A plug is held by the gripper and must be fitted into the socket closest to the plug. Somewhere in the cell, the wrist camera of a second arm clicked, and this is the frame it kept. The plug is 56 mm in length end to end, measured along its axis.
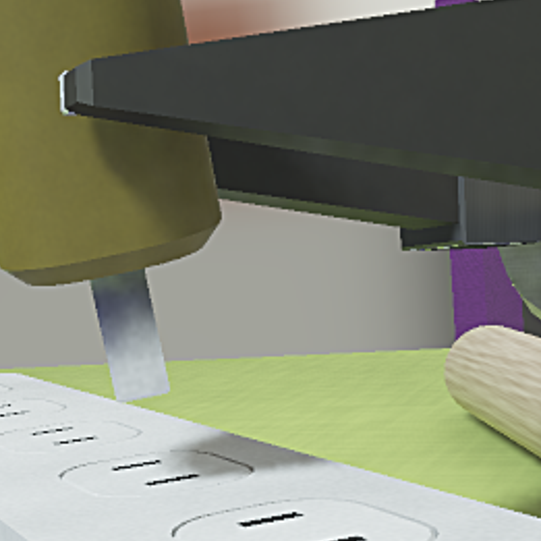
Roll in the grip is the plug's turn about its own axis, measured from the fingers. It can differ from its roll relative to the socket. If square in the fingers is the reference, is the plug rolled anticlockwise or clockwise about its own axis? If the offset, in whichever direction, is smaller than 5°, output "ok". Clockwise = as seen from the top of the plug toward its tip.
Clockwise
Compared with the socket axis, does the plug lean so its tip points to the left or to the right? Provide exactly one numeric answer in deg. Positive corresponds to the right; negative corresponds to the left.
6
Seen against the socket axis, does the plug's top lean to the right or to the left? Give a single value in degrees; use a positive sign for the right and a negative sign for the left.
-6
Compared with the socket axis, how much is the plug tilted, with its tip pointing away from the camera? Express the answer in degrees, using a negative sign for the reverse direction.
8
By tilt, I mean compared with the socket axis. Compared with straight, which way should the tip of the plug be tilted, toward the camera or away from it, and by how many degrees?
Toward the camera, 8°
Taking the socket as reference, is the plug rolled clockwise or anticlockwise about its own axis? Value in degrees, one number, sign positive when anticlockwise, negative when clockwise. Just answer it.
-20
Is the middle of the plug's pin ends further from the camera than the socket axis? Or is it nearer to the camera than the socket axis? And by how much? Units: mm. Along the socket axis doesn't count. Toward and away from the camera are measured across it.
7.2 mm nearer
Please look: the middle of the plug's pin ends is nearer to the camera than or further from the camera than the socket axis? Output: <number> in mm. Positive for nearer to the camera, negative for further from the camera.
7.2
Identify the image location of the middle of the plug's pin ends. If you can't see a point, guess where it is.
[141, 382]
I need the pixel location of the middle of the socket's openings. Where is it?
[153, 472]
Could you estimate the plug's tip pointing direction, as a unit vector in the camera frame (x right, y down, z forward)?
[0.20, 0.94, 0.29]
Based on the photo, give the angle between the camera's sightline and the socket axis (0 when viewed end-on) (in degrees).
79
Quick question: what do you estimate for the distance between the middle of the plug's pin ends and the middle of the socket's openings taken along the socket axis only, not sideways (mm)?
12.5
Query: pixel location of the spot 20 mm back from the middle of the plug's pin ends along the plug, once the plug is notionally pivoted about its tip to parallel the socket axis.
[124, 216]
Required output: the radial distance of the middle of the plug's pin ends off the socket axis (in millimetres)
7.2
